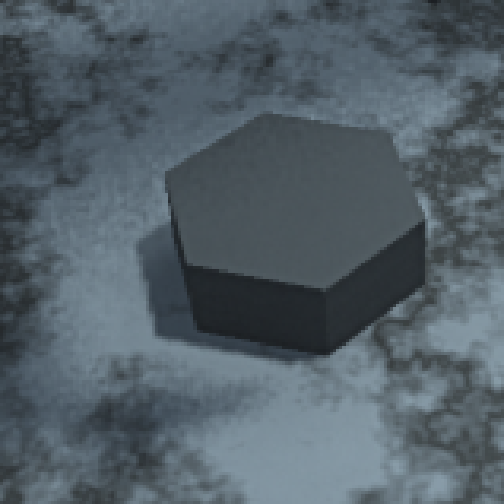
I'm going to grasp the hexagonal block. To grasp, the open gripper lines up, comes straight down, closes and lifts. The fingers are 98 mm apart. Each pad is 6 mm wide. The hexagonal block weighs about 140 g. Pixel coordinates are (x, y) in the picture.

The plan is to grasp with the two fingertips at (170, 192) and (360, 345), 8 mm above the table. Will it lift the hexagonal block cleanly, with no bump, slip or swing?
Yes
